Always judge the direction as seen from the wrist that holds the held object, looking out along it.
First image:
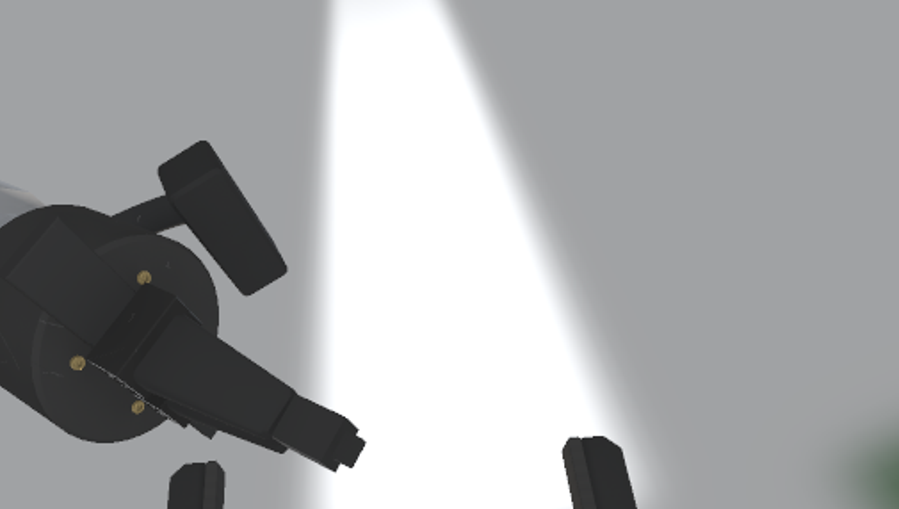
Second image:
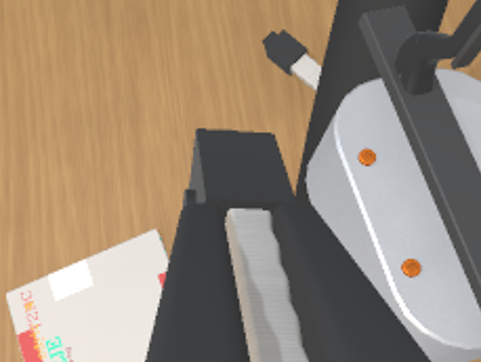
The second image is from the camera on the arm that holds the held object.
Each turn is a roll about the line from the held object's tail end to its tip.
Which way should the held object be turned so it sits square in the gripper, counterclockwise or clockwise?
Counterclockwise
